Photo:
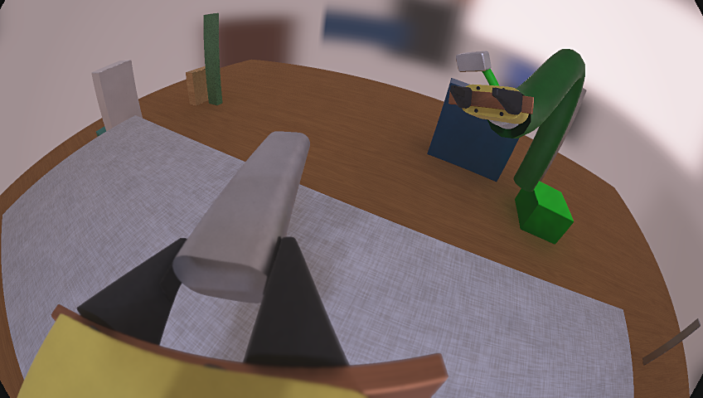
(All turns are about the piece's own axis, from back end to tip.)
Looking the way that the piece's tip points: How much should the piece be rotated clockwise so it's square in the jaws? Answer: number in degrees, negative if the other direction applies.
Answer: -8.6
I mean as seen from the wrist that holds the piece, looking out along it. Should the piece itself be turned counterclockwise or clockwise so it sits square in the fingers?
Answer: Counterclockwise
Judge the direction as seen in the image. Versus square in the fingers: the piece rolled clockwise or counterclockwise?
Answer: Clockwise
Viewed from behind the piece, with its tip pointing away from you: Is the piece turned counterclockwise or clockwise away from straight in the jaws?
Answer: Clockwise
